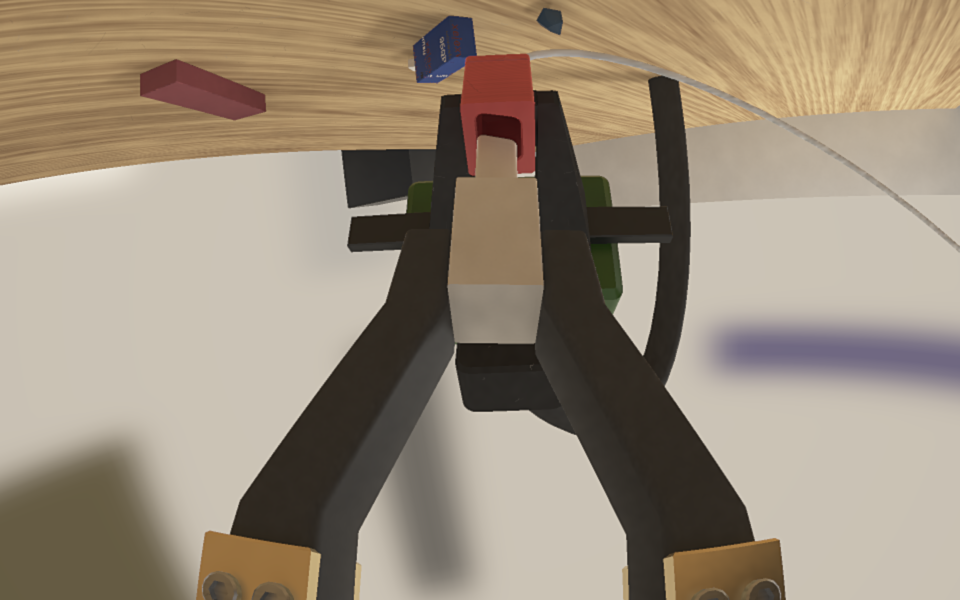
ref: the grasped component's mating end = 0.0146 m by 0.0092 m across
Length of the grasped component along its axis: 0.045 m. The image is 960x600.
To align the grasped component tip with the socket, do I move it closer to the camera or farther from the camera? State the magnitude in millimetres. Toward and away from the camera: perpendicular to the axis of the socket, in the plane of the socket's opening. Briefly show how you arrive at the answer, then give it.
Tip at [496, 157], socket at [499, 140]
Gap along the axis ≈ 1.2 mm
Pushed straight in, it lands at [496, 154]
Its miss has a component of 14.4 px farther from the camera
Scale that way ≈ 3.18 px/mm
Offset = 14.4 / 3.18 = 4.5 mm
=> 4.5 mm closer

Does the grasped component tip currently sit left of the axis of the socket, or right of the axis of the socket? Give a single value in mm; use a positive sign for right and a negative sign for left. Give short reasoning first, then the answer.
Tip at [496, 157], socket at [499, 140]
Gap along the axis ≈ 1.2 mm
Pushed straight in, it lands at [496, 154]
Its miss has a component of 2.9 px left
Scale that way ≈ 4.13 px/mm
Offset = 2.9 / 4.13 = 0.7 mm
=> -0.7

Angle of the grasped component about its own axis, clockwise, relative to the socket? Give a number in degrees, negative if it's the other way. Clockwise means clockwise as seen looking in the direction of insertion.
4

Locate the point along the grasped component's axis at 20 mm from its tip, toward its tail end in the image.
[496, 216]

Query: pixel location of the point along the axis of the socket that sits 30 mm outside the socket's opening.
[499, 233]

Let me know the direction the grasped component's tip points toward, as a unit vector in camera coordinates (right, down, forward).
[0.02, -0.83, 0.56]

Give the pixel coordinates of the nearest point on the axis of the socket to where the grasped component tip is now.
[499, 143]

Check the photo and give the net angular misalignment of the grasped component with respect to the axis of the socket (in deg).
0
